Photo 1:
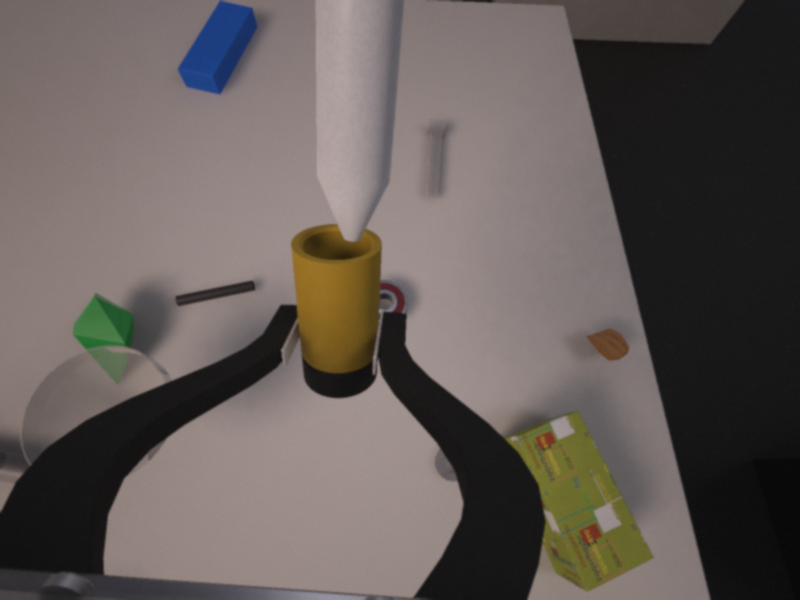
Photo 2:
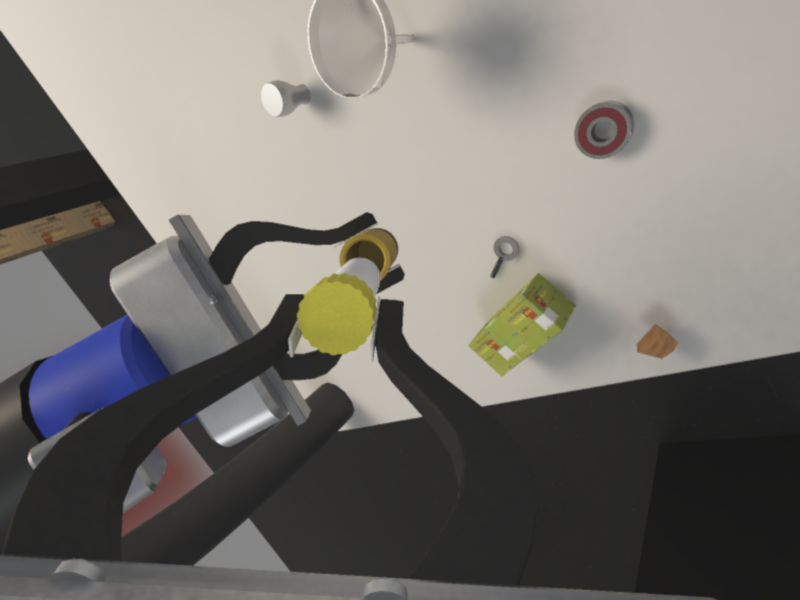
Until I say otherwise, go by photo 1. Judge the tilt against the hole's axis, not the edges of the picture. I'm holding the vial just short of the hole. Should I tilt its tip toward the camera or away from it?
Away from the camera.
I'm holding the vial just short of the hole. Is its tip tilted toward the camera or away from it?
Toward the camera.
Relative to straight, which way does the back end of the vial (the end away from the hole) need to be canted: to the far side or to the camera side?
Camera side
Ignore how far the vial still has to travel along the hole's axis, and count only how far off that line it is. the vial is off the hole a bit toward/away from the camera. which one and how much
toward, 3 mm
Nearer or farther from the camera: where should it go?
farther
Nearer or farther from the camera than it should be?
nearer
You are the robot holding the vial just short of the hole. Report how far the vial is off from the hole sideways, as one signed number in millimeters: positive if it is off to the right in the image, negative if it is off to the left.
+4 mm
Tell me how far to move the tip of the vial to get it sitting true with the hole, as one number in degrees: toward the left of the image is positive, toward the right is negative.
-2°
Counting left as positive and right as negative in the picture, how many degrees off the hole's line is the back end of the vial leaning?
-2°
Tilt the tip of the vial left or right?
Right
